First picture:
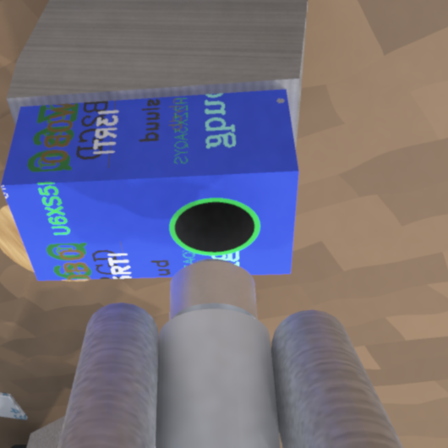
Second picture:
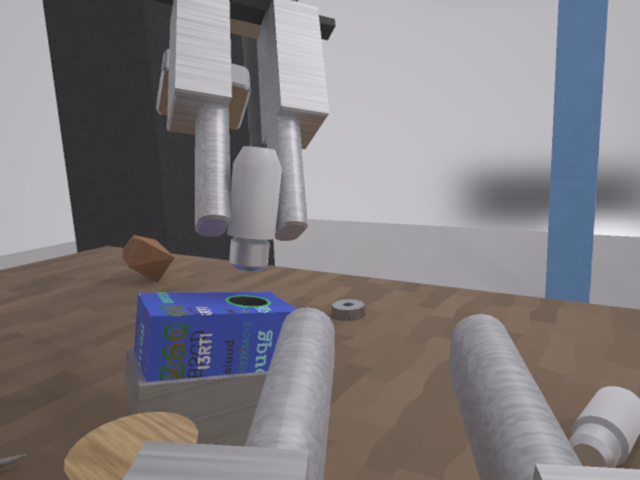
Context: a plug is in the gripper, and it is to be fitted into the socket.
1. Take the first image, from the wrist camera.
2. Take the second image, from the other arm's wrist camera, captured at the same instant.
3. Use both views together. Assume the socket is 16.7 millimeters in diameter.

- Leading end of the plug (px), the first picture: (211, 275)
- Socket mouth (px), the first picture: (214, 228)
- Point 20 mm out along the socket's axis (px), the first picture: (217, 308)
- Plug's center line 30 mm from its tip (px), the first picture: (216, 424)
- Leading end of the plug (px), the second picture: (247, 268)
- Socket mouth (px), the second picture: (248, 301)
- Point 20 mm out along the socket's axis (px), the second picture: (252, 254)
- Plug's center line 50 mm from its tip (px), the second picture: (259, 149)
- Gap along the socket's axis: 14 mm
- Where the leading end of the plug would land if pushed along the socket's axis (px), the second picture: (244, 300)
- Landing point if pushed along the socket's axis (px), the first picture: (210, 222)
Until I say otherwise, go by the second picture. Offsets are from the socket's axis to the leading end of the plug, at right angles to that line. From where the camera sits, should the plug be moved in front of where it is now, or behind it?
in front
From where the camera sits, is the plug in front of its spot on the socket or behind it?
behind
